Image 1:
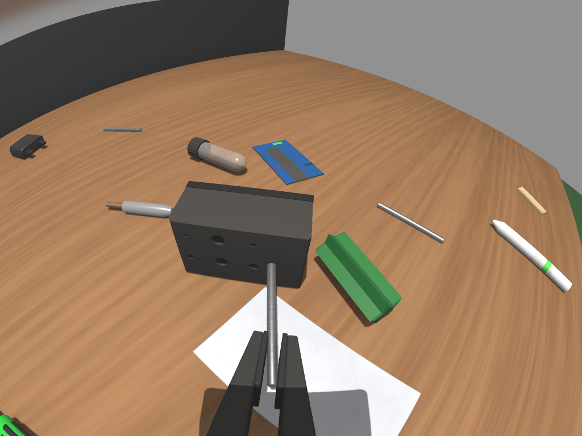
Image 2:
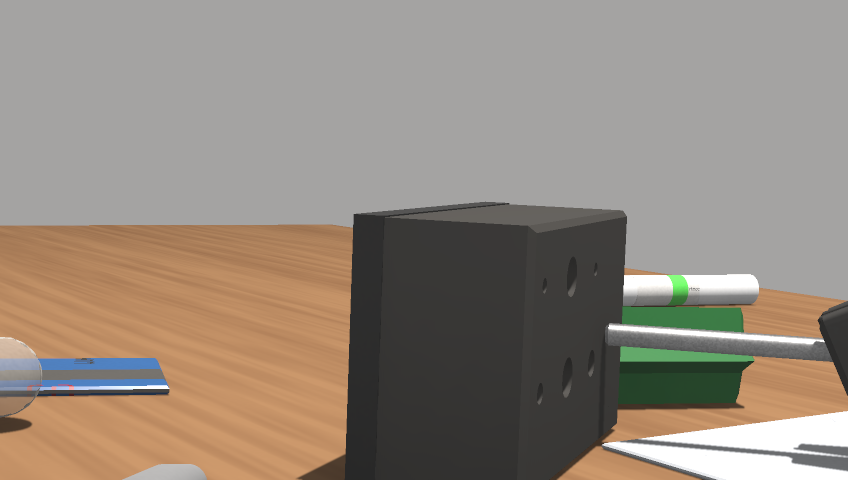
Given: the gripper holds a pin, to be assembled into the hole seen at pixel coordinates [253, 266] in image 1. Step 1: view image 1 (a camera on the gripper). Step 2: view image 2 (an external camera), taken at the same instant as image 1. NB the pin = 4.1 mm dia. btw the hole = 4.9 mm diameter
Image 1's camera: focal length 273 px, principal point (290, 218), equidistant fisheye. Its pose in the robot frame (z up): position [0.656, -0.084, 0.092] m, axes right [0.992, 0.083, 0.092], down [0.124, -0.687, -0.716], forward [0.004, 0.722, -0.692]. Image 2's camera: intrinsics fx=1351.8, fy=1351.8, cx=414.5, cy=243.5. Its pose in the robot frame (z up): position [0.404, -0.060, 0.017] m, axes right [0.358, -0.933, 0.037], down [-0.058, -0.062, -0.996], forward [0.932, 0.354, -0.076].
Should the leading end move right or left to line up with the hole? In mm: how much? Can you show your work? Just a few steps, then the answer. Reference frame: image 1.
Leading end at (271, 264), hole at (253, 266)
Gap along the axis ≈ 0.3 mm
Pushed straight in, it lands at (271, 263)
Its miss has a component of 17.1 px right
Scale that way ≈ 2.0 px/mm
Offset = 17.1 / 2.0 = 8.6 mm
=> left, 8.6 mm
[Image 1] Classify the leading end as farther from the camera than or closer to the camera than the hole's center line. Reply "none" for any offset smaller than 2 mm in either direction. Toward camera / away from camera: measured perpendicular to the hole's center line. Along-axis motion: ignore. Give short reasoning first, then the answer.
Image 1: leading end at (271, 264), hole at (253, 266)
Image 2: leading end at (605, 333), hole at (591, 363)
Let g be the gap along the axis, d the offset away from image 1's camera, and s the offset to the right in image 1
s ≈ 8.6 mm
In image 1 it looks -2.8 mm out along the axis: 0.82 g + 0.57 d - 0.02 s = -2.8
In image 2 it looks -5.6 mm across the axis (down is positive): 1.0 d - 0.07 s = -5.6
Solving: g = 0.3 mm, d = -5.0 mm
=> closer
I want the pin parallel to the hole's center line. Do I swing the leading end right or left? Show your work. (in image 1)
Leading end at (271, 264)
50 mm back along its center line: (272, 364)
If it were straight, that would be at (256, 362)
The difference has a component of 15.9 px right
At about 2.52 px/mm, that's 15.9 / 2.52 = 6.3 mm
Its back end leans asin(6.3 / 50) = 7° that way, so its leading end points left
=> right
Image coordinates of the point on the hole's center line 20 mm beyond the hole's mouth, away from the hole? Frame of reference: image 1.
(246, 300)
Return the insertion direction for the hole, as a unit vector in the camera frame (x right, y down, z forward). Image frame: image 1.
[0.08, -0.69, 0.72]
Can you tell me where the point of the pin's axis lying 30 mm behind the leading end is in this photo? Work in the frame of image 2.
(772, 345)
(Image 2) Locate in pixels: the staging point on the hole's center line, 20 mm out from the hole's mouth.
(703, 373)
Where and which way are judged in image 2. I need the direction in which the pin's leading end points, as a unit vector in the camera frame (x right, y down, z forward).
[-0.97, -0.06, 0.23]
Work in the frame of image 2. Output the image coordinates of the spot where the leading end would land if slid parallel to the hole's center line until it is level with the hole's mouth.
(603, 333)
